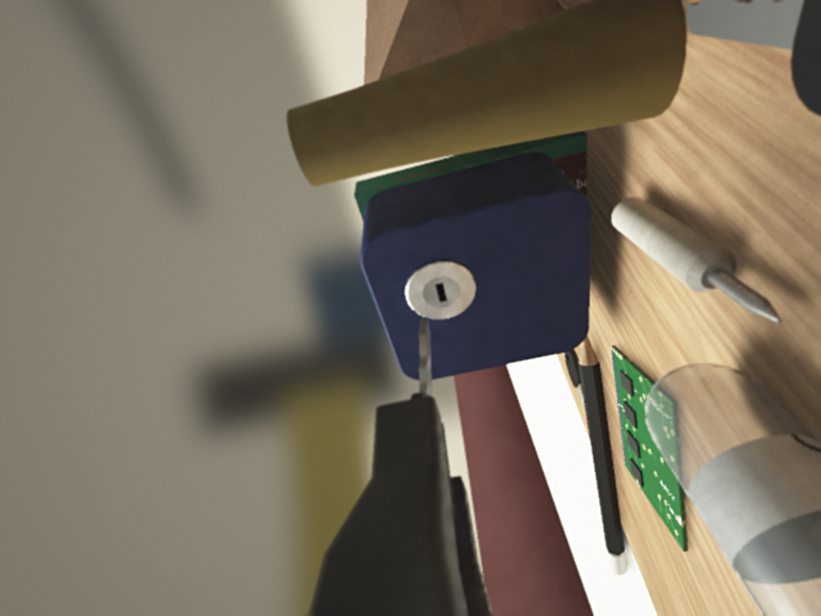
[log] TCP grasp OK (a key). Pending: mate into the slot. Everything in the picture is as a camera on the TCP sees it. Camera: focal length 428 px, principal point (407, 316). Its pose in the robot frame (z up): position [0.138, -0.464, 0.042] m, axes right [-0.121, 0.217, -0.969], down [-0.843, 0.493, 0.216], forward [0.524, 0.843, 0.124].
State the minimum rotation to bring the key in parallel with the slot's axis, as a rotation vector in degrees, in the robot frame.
[2, -5, 9]
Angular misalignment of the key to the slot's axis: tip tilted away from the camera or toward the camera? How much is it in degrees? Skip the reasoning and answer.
toward, 9°
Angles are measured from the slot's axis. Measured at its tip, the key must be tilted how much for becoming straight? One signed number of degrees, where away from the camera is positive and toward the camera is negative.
+9°
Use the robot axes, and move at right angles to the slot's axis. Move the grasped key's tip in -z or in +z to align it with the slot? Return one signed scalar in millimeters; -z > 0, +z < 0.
6.8
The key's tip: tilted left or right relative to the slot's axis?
right
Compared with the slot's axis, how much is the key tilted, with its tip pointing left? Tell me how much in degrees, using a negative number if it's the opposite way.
-5
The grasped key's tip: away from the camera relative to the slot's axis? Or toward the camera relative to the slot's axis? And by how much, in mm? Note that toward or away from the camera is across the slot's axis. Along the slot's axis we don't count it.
toward, 2.6 mm
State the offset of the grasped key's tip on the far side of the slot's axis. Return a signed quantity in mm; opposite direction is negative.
-2.6
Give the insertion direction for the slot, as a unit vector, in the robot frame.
[0.94, 0.34, 0.00]
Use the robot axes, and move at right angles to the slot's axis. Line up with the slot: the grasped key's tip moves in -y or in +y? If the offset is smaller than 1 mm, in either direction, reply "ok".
+y
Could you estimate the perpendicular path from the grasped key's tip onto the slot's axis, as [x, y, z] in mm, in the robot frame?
[-1.1, 3.0, -6.8]
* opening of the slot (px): (441, 292)
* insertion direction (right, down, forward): [-0.04, -0.62, 0.78]
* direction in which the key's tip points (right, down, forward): [0.02, -0.74, 0.67]
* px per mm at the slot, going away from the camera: 2.2
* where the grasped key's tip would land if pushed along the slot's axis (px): (420, 289)
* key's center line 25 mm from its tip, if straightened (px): (430, 375)
